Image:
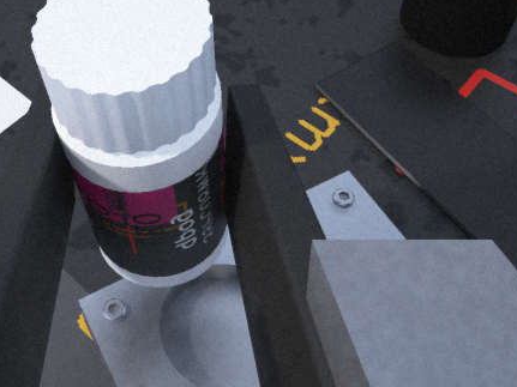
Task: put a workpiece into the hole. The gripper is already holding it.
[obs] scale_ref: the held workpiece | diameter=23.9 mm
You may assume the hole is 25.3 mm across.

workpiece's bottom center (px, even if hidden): (163, 230)
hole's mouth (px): (225, 324)
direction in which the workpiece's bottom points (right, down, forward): [0.12, 0.63, 0.77]
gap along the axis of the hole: 17.2 mm
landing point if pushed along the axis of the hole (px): (166, 272)
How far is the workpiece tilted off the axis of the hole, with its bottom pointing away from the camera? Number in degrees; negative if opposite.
1
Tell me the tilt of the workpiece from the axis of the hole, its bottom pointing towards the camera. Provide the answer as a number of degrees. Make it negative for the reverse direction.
-1
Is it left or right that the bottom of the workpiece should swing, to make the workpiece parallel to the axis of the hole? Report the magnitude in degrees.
left, 3°
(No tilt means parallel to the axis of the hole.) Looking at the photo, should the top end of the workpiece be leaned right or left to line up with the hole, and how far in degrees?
Right, 3°
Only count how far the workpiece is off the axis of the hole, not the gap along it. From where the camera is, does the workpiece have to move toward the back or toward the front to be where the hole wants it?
front
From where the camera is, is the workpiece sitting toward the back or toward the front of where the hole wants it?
back
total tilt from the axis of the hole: 4°
